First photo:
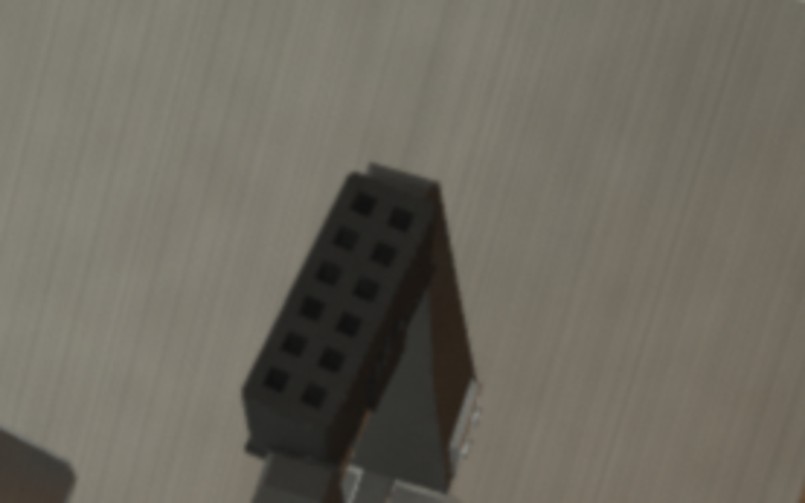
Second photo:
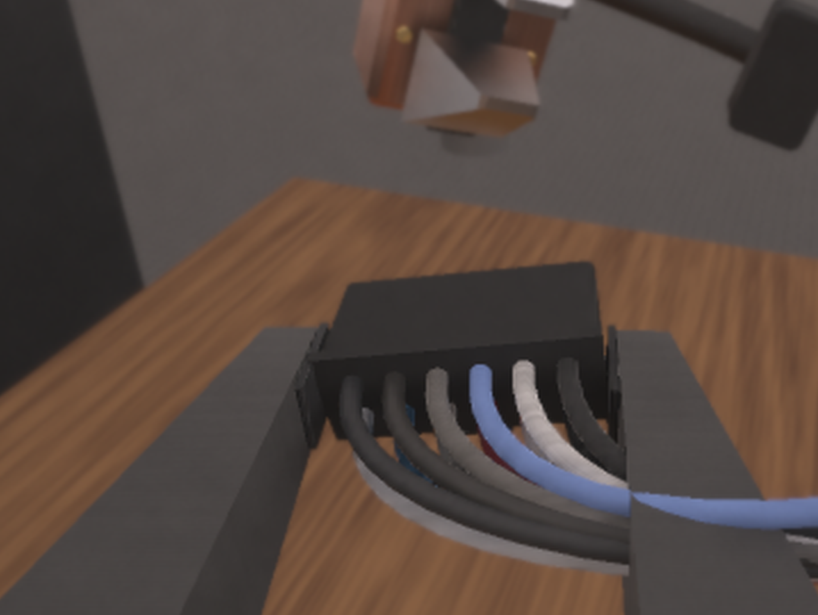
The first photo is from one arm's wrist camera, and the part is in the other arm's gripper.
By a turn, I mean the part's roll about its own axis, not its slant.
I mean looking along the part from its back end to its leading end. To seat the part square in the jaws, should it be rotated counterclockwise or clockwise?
clockwise
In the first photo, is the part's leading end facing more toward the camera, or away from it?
toward
